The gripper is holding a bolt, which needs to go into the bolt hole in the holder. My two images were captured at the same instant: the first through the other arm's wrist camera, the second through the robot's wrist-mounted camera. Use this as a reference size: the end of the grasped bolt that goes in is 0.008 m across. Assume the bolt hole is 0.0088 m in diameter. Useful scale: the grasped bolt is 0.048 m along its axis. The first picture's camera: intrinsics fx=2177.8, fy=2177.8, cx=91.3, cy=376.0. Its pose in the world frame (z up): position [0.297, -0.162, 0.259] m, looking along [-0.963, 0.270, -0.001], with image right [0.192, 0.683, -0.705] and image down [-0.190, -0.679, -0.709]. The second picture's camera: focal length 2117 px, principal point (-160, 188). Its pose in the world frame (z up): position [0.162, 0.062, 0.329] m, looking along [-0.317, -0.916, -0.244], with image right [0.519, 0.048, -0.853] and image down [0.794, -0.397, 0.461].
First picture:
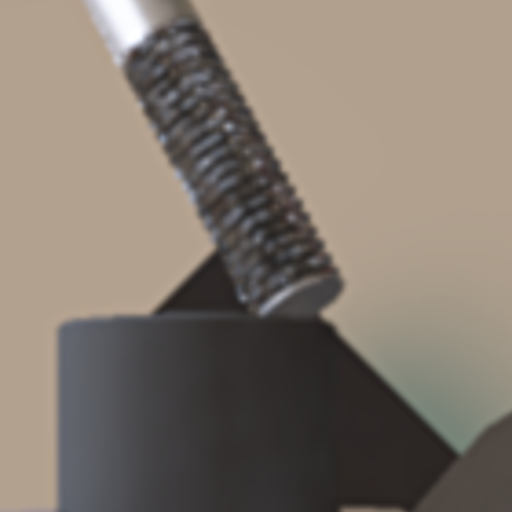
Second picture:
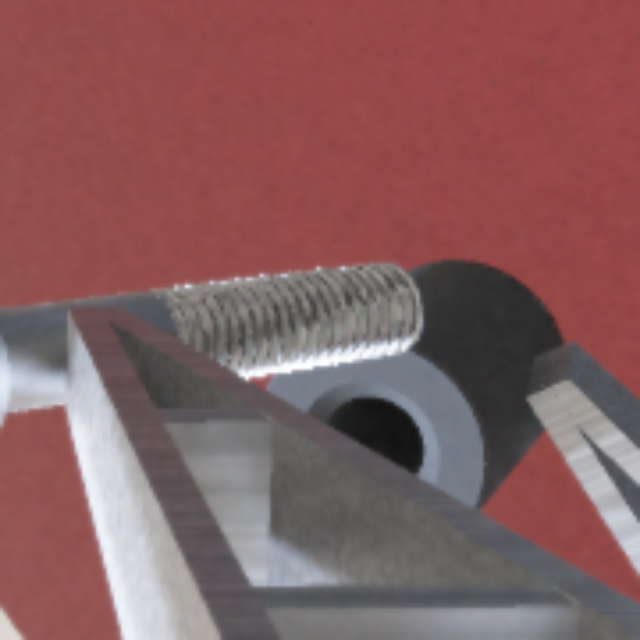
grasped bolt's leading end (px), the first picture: (302, 306)
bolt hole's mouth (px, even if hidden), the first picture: (196, 323)
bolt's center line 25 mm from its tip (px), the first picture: (164, 50)
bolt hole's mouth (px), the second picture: (367, 450)
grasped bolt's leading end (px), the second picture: (391, 307)
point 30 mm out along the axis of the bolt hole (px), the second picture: (252, 562)
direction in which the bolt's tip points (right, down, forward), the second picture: [0.87, -0.07, 0.49]
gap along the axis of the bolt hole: 2.0 mm
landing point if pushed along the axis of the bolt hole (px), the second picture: (398, 302)
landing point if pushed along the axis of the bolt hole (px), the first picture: (302, 332)
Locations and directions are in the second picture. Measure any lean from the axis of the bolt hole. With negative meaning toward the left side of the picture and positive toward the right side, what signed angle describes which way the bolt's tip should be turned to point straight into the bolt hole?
-31°
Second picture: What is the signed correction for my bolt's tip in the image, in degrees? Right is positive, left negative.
-31°
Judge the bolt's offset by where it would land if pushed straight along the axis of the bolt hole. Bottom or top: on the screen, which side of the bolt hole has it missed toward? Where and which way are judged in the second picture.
top
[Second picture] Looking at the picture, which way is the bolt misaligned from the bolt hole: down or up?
Up
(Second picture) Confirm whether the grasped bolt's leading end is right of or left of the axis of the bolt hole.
right
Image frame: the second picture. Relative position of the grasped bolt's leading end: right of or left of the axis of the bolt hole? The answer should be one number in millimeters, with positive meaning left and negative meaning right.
-1.9
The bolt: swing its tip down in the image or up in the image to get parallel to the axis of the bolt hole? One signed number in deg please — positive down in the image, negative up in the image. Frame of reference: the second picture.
-1
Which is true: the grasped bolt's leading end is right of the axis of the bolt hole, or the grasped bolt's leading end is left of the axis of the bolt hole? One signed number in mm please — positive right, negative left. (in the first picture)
+8.0
